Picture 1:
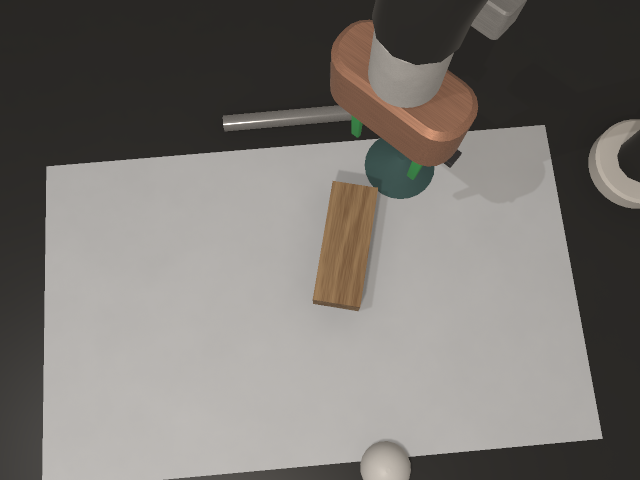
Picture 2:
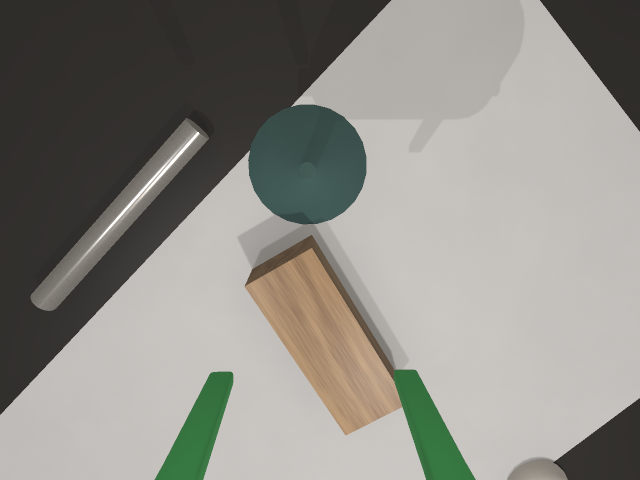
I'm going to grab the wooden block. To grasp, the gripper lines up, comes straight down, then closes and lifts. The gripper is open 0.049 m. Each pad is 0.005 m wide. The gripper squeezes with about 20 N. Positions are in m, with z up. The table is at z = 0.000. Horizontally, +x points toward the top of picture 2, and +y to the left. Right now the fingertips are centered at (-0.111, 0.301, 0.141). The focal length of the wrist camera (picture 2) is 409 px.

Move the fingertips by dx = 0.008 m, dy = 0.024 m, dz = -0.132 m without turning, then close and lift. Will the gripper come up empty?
Yes.

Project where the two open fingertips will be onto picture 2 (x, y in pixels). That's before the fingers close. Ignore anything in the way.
(234, 242) and (314, 241)

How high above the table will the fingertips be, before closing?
0.010 m

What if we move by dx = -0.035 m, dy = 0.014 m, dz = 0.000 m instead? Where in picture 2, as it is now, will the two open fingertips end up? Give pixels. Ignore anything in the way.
(194, 473) and (345, 470)

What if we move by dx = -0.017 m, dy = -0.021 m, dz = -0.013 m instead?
(302, 396) and (443, 395)
